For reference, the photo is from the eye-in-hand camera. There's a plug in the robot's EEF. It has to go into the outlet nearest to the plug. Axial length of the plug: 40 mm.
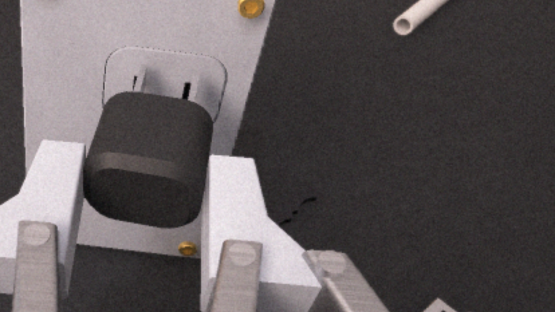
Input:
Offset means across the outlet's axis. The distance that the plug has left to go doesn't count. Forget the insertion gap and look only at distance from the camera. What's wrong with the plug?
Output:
Too close to the camera.

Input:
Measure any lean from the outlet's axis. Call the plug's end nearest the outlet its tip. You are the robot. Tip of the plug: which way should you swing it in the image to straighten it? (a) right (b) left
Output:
b

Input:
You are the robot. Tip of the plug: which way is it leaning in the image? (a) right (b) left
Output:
a

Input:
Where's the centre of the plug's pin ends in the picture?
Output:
[169, 78]

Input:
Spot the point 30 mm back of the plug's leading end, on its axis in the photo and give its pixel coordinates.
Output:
[148, 164]

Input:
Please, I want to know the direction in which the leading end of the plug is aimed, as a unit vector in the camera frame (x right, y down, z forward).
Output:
[0.19, -0.71, 0.67]

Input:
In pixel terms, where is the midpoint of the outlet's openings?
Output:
[163, 91]

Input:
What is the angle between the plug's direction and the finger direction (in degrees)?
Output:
7°

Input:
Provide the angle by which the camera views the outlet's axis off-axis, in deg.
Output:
36°

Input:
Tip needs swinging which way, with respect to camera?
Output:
Away from the camera.

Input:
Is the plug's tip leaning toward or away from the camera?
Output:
It's leaning toward the camera.

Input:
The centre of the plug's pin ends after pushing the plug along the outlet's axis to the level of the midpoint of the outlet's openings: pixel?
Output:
[169, 72]

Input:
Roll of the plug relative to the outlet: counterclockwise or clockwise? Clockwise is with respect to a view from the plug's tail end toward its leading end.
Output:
counterclockwise

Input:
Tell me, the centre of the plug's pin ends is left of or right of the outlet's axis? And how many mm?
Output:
right, 1.4 mm

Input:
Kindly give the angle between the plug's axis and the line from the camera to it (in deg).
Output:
38°

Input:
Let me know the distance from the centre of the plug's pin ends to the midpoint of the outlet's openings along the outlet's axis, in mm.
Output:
2.3 mm

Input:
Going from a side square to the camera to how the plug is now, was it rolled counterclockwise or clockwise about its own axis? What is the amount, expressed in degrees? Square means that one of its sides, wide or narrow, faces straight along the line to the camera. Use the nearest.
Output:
counterclockwise, 6°

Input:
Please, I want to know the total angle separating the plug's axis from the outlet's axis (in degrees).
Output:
7°
